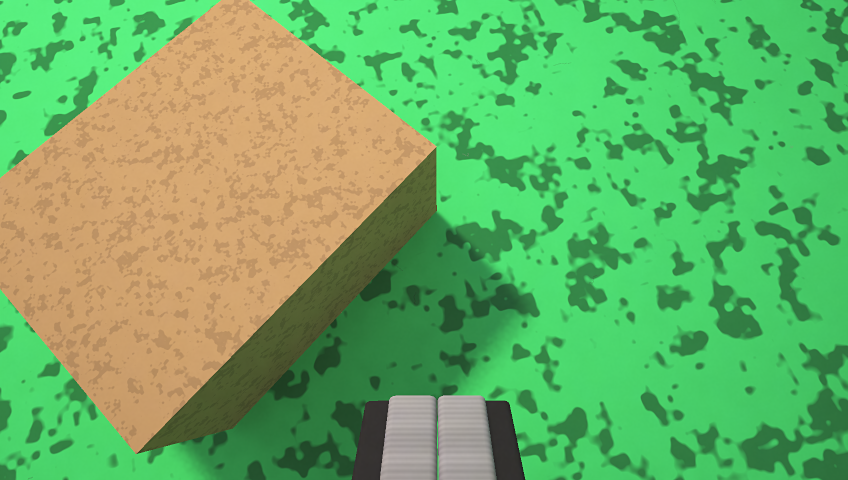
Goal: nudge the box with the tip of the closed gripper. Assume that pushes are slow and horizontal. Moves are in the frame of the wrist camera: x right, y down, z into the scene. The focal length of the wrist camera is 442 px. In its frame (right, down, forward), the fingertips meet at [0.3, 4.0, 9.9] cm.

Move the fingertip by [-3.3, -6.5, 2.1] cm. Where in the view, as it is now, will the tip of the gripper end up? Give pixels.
[311, 145]

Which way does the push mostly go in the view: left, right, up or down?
up

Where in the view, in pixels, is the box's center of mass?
[233, 215]

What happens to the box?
It slides, and turns counterclockwise by about 30° (seen from above).
